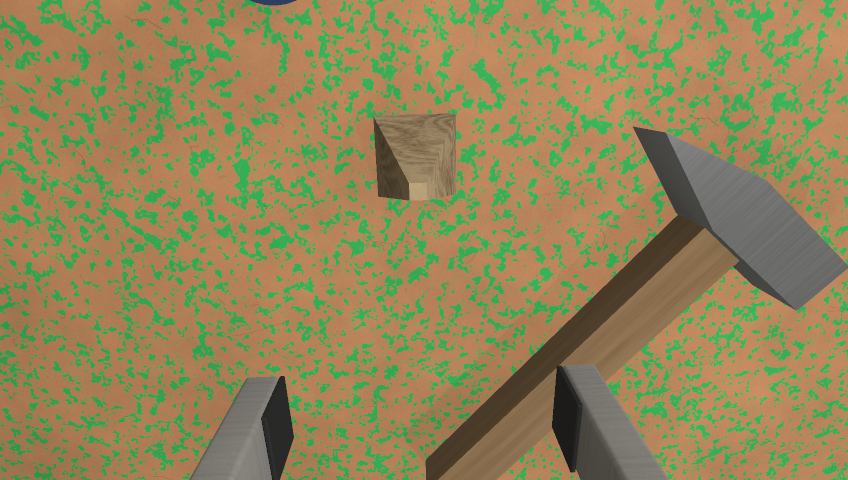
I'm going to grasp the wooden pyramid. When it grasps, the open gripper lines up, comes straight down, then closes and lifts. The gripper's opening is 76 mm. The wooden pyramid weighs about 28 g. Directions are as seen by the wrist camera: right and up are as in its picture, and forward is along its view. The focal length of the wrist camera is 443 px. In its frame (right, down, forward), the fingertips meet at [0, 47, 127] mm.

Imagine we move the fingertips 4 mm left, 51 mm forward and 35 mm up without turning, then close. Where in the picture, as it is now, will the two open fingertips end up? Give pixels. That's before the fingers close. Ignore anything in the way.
[318, 272] and [507, 265]

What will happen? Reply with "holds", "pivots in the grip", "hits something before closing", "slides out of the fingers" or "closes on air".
closes on air

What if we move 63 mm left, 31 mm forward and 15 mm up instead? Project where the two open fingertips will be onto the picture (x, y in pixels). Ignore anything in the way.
[140, 331] and [353, 323]

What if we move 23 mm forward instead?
[310, 381] and [533, 372]

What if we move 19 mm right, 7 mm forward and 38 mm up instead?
[359, 271] and [609, 262]

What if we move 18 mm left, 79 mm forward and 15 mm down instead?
[301, 375] and [464, 369]
